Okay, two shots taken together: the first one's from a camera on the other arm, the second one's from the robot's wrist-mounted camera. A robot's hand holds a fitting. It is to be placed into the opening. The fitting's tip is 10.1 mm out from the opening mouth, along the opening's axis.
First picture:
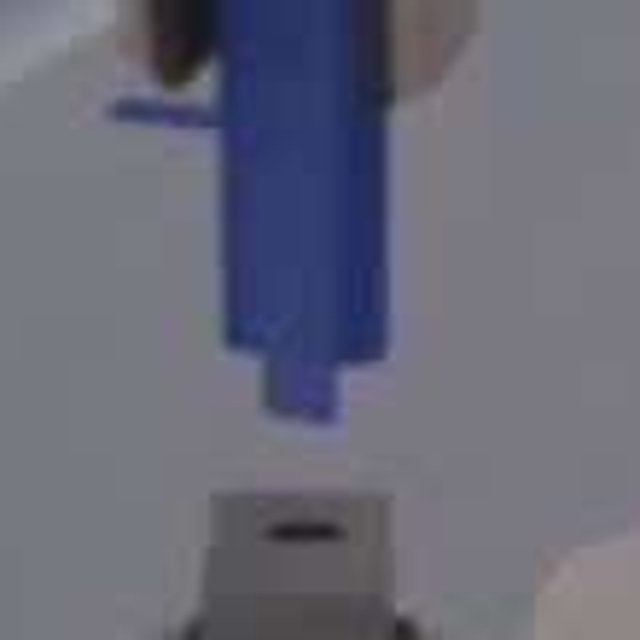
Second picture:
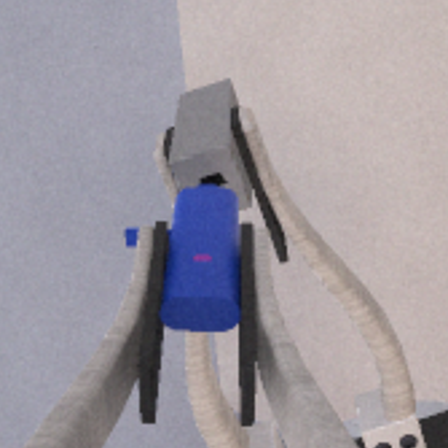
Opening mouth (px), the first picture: (306, 532)
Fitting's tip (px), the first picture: (305, 413)
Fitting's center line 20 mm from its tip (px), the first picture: (303, 185)
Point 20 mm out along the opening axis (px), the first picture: (304, 313)
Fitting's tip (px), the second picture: (207, 191)
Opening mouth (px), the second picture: (211, 181)
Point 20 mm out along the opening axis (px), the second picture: (209, 216)
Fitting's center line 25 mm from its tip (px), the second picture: (204, 239)
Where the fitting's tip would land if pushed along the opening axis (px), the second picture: (208, 174)
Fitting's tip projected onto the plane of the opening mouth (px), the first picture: (306, 521)

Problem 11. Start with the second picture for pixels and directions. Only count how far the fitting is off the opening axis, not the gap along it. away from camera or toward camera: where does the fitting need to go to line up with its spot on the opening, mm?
away from camera, 1.8 mm

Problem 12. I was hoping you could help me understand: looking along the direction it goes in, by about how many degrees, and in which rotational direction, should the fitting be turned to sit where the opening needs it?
19° counterclockwise

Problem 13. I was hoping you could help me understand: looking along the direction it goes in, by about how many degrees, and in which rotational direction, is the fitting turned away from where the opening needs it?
19° clockwise

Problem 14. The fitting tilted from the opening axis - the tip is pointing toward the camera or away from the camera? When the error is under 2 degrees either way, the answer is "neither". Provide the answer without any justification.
neither

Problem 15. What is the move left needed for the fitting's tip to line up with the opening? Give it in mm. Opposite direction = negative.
-0.8
